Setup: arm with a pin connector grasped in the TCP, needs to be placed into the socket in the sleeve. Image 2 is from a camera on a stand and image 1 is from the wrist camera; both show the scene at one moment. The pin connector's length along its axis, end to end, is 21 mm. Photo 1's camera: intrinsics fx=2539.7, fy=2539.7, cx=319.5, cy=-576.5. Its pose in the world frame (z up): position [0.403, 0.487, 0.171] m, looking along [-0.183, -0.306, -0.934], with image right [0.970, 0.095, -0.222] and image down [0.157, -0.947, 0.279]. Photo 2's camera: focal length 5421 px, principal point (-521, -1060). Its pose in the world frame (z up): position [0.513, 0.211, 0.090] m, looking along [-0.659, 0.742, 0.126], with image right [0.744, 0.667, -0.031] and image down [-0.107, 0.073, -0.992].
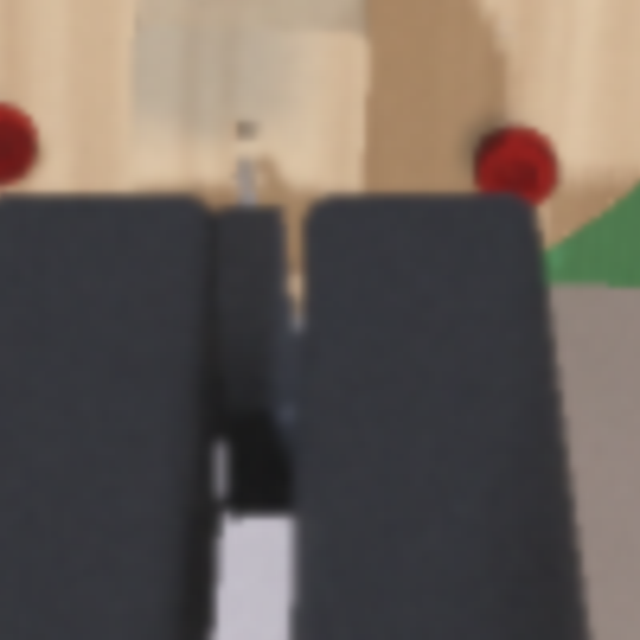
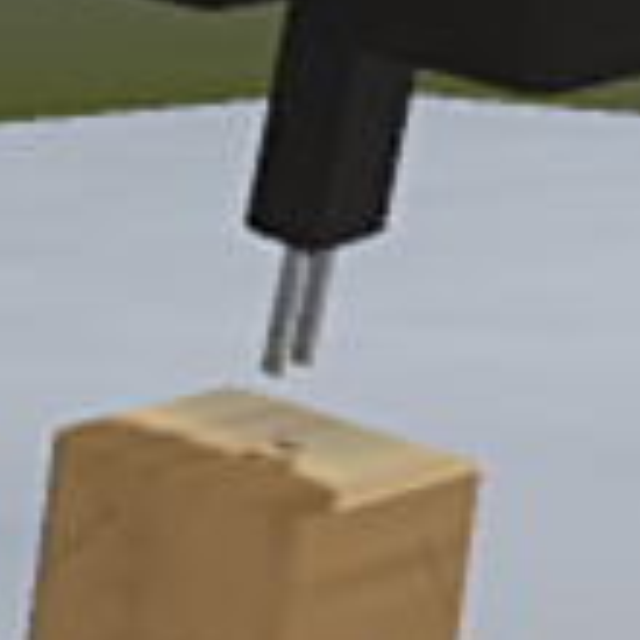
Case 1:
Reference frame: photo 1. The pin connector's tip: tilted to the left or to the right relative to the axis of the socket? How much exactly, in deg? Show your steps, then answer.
Tip at (244, 182)
20 mm back along its center line: (263, 449)
If it were straight, that would be at (227, 438)
The difference has a component of 36.9 px to the right
At about 22.04 px/mm, that's 36.9 / 22.04 = 1.7 mm
Its rear end leans asin(1.7 / 20) = 5° that way, so its tip points to the left
=> Left, 5 degrees

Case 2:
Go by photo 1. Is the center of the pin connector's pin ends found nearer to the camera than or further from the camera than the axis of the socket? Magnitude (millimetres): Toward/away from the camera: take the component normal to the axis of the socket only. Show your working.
Photo 1: tip at (244, 182), socket at (246, 152)
Photo 2: tip at (286, 367), socket at (269, 449)
Let g be the gap along the axis, d the offset away from photo 1's camera, and s the offset to the right in photo 1
s ≈ 0.0 mm
In photo 1 it looks 1.5 mm out along the axis: 0.55 g + 0.84 d = 1.5
In photo 2 it looks 3.4 mm out along the axis: 0.97 g - 0.22 d - 0.13 s = 3.4
Solving: g = 3.4 mm, d = -0.4 mm
=> Nearer, 0.4 mm
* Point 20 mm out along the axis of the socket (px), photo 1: (229, 396)
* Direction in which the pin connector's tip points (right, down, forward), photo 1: [-0.07, -0.32, 0.94]
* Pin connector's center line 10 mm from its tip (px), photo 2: (332, 139)
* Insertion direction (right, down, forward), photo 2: [-0.13, 0.99, 0.01]
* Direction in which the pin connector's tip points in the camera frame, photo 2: [-0.18, 0.98, 0.08]
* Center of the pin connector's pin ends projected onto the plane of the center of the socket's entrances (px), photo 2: (275, 448)
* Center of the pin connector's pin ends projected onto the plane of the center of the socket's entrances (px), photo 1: (247, 145)
